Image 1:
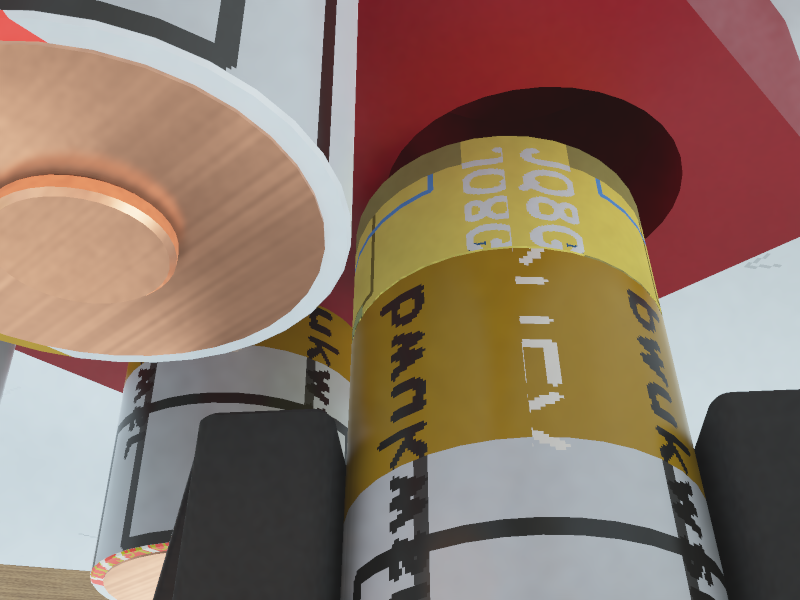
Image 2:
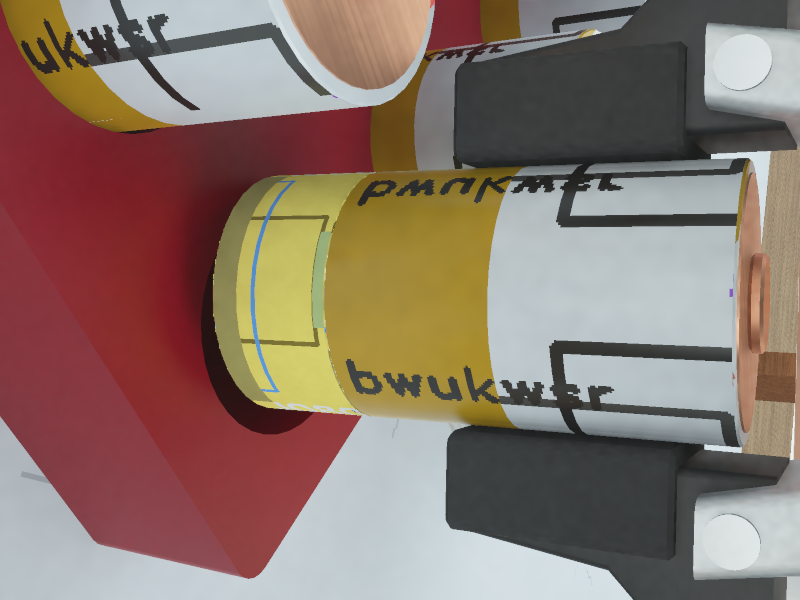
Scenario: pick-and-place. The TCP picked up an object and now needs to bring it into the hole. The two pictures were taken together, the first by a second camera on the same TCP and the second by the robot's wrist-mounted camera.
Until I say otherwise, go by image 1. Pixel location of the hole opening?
(531, 196)
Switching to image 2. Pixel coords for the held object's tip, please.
(279, 292)
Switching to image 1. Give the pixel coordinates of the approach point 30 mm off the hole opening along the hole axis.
(566, 510)
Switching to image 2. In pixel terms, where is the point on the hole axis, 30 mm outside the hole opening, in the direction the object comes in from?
(515, 330)
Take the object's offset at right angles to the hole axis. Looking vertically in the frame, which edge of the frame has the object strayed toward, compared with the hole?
The top edge
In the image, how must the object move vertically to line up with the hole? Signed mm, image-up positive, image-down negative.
-3.3 mm
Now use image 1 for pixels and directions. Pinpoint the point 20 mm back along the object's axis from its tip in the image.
(513, 425)
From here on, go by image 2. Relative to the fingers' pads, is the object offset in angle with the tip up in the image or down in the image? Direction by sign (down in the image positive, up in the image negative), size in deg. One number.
0
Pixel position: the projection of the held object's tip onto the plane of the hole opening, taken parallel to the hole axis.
(262, 291)
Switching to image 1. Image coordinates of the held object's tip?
(496, 243)
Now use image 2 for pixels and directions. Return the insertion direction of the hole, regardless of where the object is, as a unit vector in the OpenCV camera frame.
[-0.85, -0.02, 0.52]
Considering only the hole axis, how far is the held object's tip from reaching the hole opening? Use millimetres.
2.5 mm
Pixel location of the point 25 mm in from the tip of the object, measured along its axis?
(489, 297)
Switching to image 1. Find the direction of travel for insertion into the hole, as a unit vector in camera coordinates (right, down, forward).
[-0.01, -0.83, 0.56]
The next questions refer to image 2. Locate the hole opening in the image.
(280, 320)
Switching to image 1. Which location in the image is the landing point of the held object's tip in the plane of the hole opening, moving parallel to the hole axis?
(494, 222)
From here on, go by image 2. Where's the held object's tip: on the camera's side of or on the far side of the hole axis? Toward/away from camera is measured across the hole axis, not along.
Camera's side
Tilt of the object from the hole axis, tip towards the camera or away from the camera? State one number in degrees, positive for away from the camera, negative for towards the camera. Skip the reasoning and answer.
-7
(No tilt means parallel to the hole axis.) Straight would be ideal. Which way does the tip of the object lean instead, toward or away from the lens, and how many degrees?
Toward the lens, 7°
